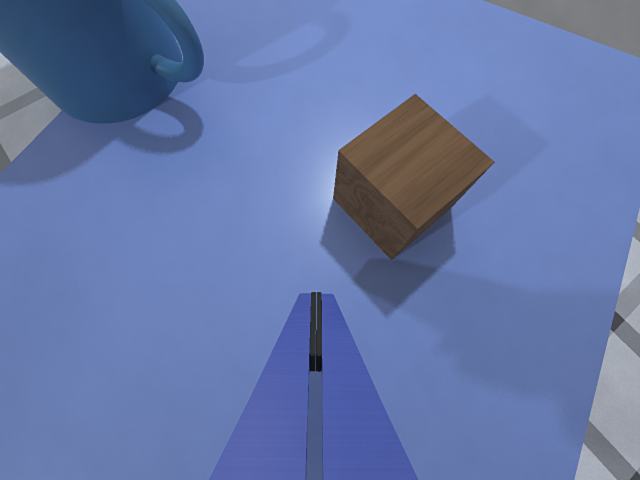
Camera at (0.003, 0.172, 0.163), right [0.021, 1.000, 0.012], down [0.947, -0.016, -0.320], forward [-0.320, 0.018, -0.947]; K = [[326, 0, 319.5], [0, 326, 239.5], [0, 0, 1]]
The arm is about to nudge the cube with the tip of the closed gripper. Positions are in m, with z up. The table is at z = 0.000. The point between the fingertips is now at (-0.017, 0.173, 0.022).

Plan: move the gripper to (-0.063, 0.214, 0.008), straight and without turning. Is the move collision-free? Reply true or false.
false

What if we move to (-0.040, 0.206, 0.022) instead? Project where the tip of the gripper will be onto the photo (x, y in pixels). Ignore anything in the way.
(387, 248)

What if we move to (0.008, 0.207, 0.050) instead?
(422, 365)

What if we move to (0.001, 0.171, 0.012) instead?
(312, 345)
